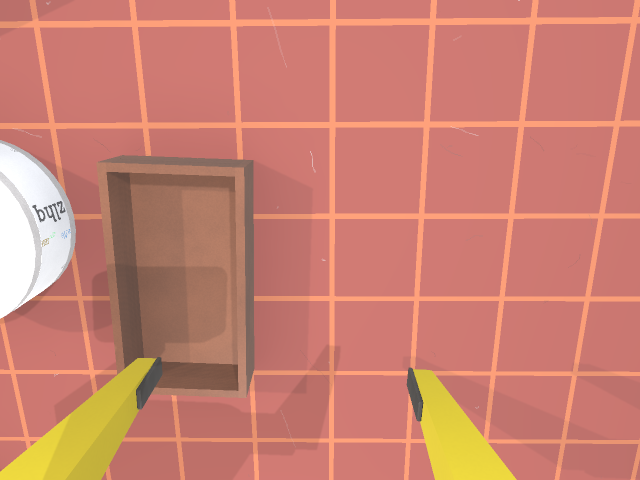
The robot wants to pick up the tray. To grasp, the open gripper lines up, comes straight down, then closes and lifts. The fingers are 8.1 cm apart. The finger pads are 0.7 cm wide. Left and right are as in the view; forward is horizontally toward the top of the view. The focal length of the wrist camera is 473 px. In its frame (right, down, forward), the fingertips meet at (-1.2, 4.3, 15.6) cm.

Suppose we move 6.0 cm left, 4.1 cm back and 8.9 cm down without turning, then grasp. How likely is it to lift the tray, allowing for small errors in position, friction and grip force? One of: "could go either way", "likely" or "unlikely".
likely

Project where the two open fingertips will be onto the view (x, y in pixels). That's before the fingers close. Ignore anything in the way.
(113, 343) and (264, 349)
